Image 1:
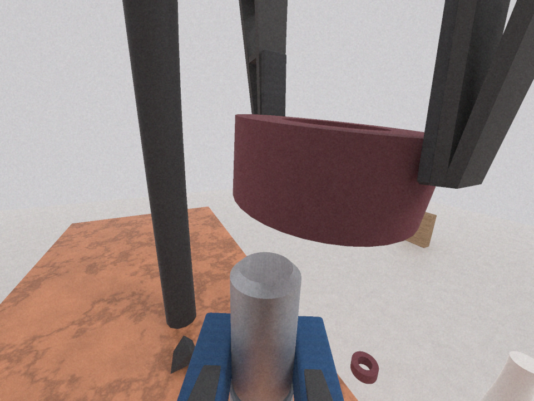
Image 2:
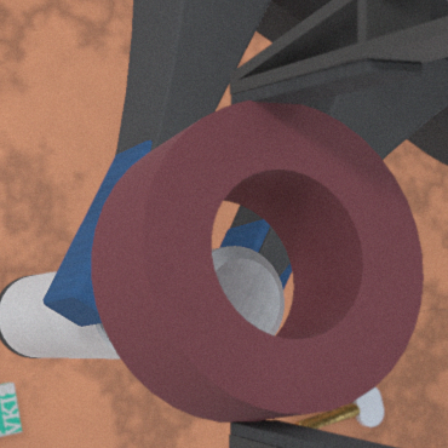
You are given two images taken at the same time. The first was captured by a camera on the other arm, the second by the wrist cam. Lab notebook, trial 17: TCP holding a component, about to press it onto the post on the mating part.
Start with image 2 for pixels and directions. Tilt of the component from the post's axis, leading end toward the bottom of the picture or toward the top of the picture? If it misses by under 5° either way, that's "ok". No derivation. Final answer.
Down

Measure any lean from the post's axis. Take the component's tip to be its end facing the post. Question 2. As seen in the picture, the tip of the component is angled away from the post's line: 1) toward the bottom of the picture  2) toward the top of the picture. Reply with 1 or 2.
1

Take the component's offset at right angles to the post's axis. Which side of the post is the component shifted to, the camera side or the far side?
The camera side, 11.4 mm.
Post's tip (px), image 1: [266, 265]
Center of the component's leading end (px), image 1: [319, 197]
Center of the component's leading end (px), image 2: [224, 277]
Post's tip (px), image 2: [243, 300]
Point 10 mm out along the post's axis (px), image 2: [279, 297]
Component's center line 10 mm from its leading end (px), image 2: [264, 262]
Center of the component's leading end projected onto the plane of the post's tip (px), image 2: [171, 283]
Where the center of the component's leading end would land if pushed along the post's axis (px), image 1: [312, 259]

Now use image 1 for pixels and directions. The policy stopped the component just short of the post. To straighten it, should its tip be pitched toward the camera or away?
Its tip should be pitched toward the camera.

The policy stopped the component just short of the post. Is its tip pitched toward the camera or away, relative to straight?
Its tip is pitched away from the camera.
